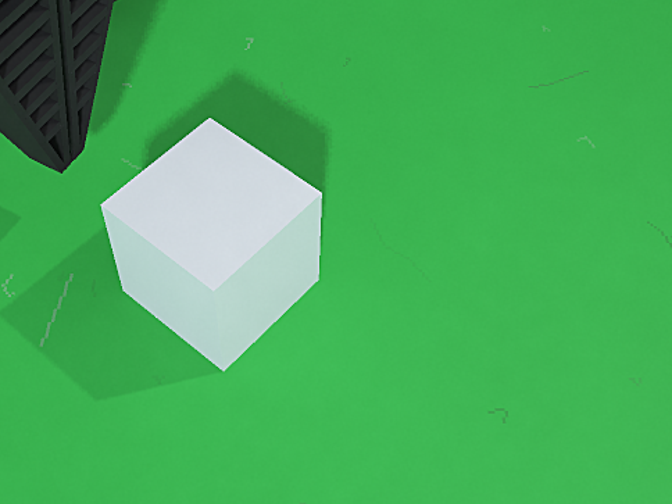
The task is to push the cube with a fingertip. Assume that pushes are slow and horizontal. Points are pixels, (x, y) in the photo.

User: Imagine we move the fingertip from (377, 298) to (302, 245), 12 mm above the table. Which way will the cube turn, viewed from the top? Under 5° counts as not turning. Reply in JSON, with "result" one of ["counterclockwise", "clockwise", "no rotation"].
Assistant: {"result": "counterclockwise"}
